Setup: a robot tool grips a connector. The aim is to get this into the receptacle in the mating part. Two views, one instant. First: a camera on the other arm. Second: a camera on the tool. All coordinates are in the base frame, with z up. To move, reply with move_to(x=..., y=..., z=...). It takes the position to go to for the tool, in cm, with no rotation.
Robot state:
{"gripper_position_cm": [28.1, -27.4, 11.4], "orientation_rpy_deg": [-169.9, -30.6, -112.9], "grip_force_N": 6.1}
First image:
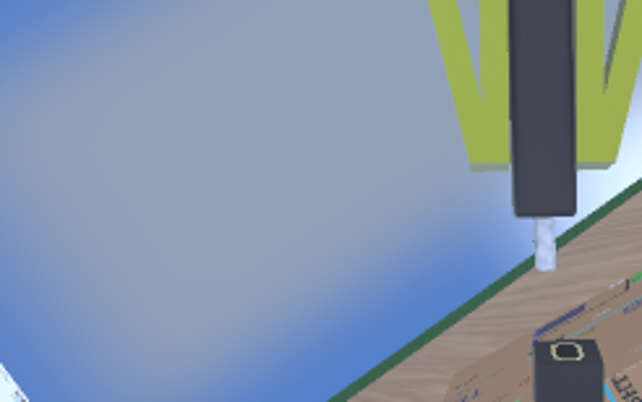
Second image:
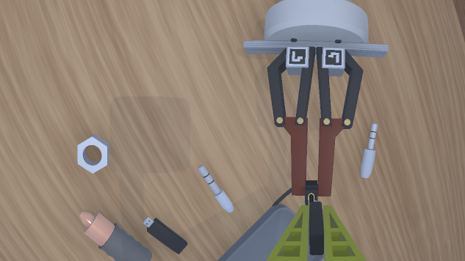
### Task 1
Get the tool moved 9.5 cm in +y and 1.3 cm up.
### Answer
move_to(x=28.1, y=-17.9, z=12.7)
